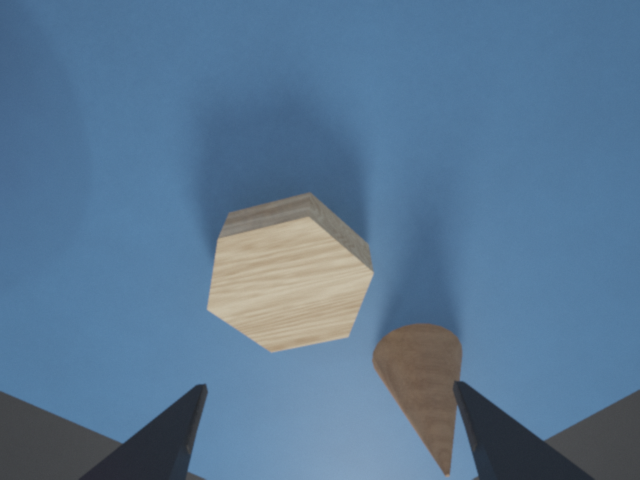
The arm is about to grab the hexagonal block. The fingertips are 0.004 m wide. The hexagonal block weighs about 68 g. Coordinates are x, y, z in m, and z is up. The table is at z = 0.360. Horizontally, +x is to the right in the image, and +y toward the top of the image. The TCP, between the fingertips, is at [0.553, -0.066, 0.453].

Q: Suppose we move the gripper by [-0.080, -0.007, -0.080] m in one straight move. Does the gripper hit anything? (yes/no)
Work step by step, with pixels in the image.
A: Path of the gripper's tip: [329, 386] to [165, 261]
Height above the table: 0.093 m to 0.013 m
After 0.097 m, a finger hits the hexagonal block at [264, 269].
Answer: yes
